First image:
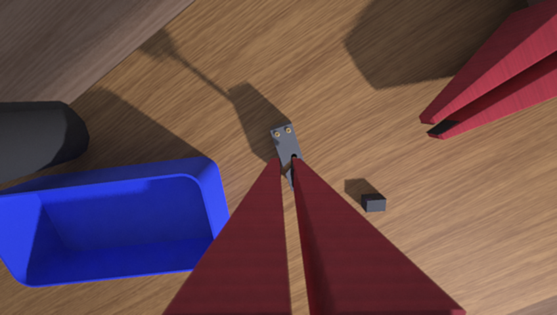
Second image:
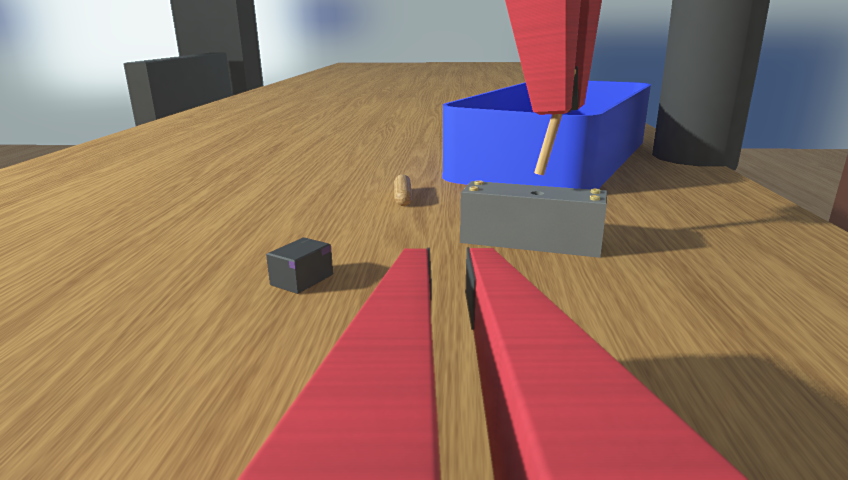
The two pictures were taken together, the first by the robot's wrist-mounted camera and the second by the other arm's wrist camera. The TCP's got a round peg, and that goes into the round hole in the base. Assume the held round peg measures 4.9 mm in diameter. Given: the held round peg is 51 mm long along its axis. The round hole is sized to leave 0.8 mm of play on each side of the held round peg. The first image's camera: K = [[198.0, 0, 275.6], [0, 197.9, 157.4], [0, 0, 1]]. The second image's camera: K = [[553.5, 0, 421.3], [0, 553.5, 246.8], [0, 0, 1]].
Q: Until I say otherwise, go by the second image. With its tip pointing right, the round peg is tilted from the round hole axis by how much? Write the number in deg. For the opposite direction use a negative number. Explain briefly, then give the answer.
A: Tip at x=539, y=174
20 mm back along its center line: x=551, y=133
If it were straight, that would be at x=542, y=133
The difference has a component of 9.3 px right
At about 2.13 px/mm, that's 9.3 / 2.13 = 4.4 mm
Its back end leans asin(4.4 / 20) = 13° that way, so its tip points left
=> -13
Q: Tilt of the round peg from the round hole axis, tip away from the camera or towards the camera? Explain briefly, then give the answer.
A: If it were straight, the round peg would be seen about 76° from end-on
It's seen about 86° from end-on
Its back end leans 86 - 76 = 10° away from the camera, so its tip points towards the camera
=> Towards
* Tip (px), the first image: x=294, y=159
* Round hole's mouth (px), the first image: x=294, y=156
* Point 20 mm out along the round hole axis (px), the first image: x=296, y=163
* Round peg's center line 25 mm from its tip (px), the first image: x=289, y=164
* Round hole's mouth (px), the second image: x=537, y=193
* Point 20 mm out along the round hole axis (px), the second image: x=540, y=153
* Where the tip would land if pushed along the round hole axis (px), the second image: x=537, y=192
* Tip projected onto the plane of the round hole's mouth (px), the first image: x=293, y=156
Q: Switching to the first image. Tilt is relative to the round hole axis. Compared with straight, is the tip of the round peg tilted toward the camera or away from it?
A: The tip is tilted 12° away from the camera.
